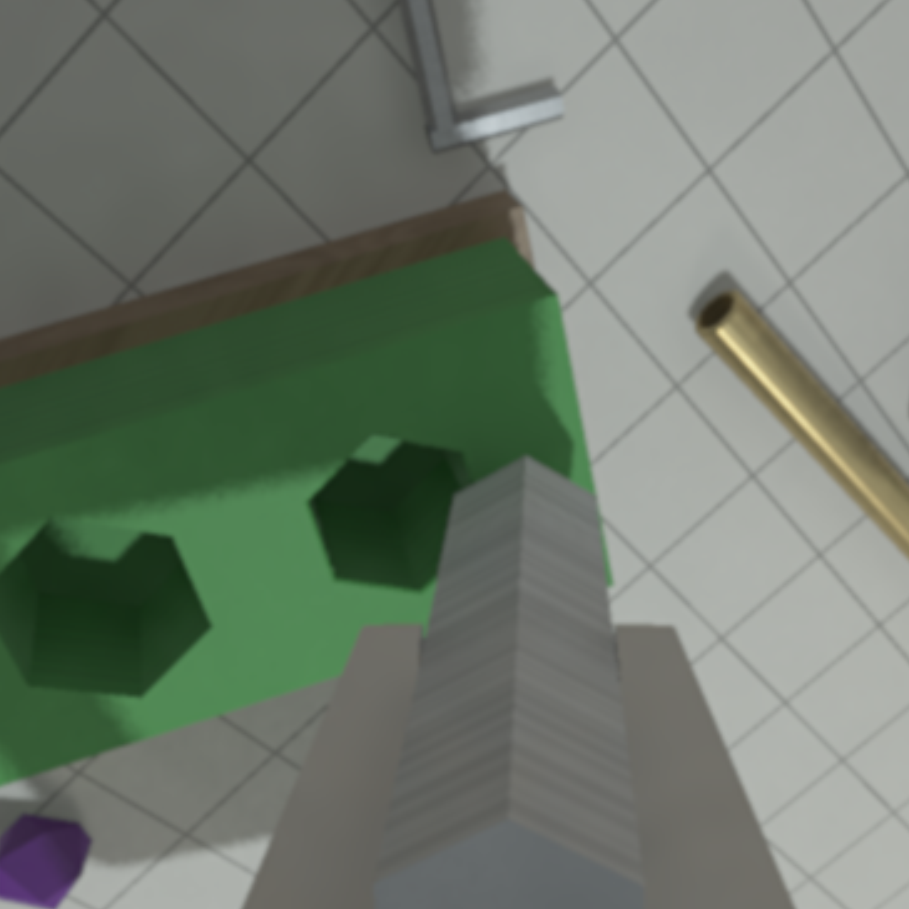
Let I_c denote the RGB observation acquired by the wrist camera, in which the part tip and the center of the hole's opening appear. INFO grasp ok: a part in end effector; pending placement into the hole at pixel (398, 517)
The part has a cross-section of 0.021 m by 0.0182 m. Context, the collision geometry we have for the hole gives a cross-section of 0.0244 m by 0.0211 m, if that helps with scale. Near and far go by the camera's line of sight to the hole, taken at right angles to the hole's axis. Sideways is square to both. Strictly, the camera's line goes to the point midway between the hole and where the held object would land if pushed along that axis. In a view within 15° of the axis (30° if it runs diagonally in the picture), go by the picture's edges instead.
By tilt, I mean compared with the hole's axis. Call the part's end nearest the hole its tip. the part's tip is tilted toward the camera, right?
no

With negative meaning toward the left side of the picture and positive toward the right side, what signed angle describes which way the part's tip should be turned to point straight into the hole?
-11°

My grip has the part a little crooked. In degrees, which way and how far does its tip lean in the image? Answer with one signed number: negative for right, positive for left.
-11°

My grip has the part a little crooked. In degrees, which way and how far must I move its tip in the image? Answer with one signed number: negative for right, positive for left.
11°

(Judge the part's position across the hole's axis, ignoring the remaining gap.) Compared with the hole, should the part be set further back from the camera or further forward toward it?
Further forward

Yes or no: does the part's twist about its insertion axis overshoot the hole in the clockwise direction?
Yes

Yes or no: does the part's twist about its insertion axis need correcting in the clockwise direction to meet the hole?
No

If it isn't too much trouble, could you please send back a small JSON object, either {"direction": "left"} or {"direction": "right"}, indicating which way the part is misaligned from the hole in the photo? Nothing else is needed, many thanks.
{"direction": "right"}

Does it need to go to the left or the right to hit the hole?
left

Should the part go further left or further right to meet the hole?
left
